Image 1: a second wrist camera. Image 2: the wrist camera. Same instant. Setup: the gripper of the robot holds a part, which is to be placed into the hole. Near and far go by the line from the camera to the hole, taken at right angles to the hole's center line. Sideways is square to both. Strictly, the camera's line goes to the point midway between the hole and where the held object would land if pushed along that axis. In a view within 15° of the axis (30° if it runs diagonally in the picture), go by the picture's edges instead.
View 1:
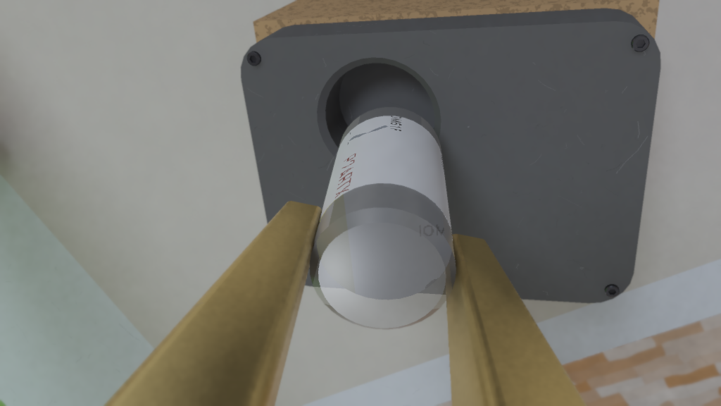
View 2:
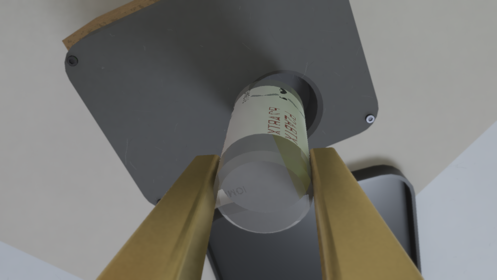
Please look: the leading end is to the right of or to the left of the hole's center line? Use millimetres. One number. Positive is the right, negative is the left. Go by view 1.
+7.5

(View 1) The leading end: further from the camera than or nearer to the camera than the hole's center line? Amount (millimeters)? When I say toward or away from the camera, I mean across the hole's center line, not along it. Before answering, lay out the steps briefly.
View 1: leading end at [390, 153], hole at [377, 120]
View 2: leading end at [268, 110], hole at [281, 111]
Let g be the gap along the axis, d the offset away from view 1's camera, and s the offset to the right in view 1
s ≈ 7.5 mm
In view 1 it looks 5.7 mm out along the axis: 0.39 g + 0.92 d - 0.05 s = 5.7
In view 2 it looks -2.2 mm out along the axis: 0.4 g - 0.77 d - 0.49 s = -2.2
Solving: g = 9.0 mm, d = 2.8 mm
Final answer: Further, 2.8 mm

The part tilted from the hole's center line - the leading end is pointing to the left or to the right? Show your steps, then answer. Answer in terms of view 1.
Leading end at [390, 153]
50 mm back along its center line: [383, 250]
If it were straight, that would be at [344, 245]
The difference has a component of 36.1 px to the right
At about 4.88 px/mm, that's 36.1 / 4.88 = 7.4 mm
Its back end leans asin(7.4 / 50) = 9° that way, so its leading end points to the left
Final answer: Left

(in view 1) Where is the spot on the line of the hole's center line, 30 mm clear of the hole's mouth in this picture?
[352, 161]

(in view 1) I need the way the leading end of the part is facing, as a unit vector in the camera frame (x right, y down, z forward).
[0.07, -0.47, 0.88]

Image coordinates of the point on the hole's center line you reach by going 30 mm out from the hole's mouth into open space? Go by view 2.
[294, 141]

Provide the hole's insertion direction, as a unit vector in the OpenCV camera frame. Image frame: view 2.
[-0.09, -0.43, 0.90]

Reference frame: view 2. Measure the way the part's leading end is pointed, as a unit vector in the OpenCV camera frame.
[0.07, -0.47, 0.88]

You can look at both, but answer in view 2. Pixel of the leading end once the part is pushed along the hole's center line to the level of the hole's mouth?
[265, 103]

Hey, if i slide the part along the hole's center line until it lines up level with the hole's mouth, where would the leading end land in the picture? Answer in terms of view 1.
[395, 141]

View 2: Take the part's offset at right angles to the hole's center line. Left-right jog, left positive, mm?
-5.0 mm

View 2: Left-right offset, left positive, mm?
5.0 mm
